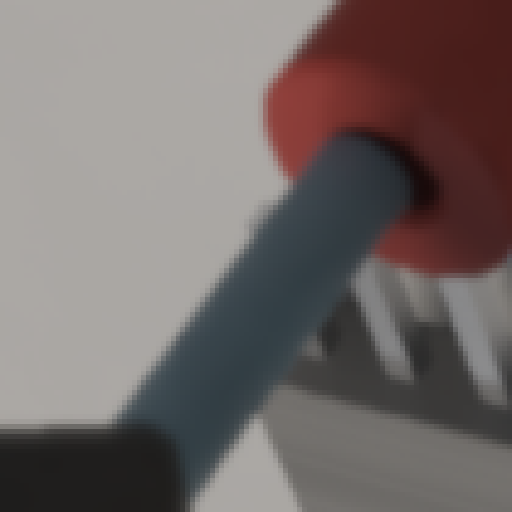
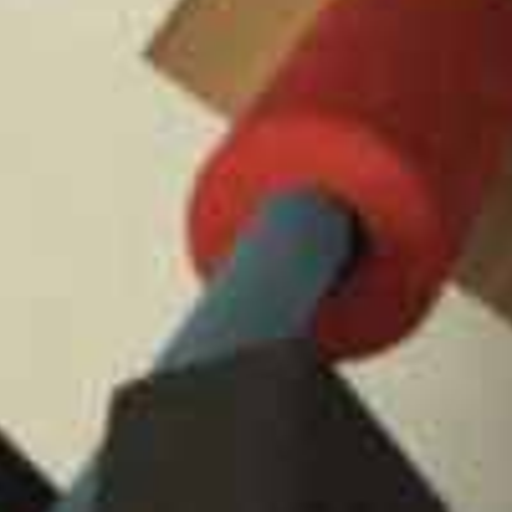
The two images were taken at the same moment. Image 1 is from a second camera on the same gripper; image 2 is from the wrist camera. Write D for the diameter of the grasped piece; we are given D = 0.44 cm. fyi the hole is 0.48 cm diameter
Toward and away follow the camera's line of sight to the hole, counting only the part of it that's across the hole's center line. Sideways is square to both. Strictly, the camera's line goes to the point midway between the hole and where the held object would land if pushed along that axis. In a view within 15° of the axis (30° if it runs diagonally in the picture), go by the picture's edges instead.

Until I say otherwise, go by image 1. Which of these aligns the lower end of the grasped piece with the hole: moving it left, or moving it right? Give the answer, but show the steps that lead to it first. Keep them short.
Tip at [364, 173], hole at [385, 177]
Gap along the axis ≈ 0.2 mm
Pushed straight in, it lands at [366, 170]
Its miss has a component of 19.1 px left
Scale that way ≈ 23.69 px/mm
Offset = 19.1 / 23.69 = 0.8 mm
=> Right
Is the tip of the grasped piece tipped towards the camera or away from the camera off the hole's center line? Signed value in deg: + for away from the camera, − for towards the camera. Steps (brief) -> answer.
If it were straight, the grasped piece would be seen about 57° from end-on
It's seen about 57° from end-on
Its tail end leans 57 - 57 = 0°
=> 0
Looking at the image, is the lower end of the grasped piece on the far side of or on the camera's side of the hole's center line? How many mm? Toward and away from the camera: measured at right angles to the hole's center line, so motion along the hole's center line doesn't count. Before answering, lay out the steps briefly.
Image 1: tip at [364, 173], hole at [385, 177]
Image 2: tip at [304, 228], hole at [313, 244]
Let g be the gap along the axis, d the offset away from image 1's camera, and s the offset to the right in image 1
s ≈ -0.8 mm
In image 1 it looks 0.4 mm out along the axis: 0.84 g + 0.54 d = 0.4
In image 2 it looks -0.7 mm across the axis (right is positive): -0.92 d + 0.39 s = -0.7
Solving: g = 0.2 mm, d = 0.4 mm
=> Far side, 0.4 mm
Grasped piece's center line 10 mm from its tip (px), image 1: [238, 345]
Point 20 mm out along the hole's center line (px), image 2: [169, 473]
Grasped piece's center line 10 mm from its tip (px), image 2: [239, 331]
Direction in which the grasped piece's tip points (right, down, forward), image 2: [0.18, -0.26, 0.95]
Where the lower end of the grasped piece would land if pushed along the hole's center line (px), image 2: [305, 227]
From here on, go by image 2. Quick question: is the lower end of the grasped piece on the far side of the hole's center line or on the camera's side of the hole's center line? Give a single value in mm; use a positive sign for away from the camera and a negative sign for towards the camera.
-0.6
